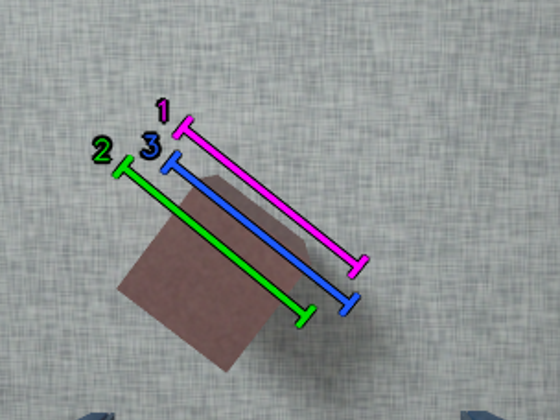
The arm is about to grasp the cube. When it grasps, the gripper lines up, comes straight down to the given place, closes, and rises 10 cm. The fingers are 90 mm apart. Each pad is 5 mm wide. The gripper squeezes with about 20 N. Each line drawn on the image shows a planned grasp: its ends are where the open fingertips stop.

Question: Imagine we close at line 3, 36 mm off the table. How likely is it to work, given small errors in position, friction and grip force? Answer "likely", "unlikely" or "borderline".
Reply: likely
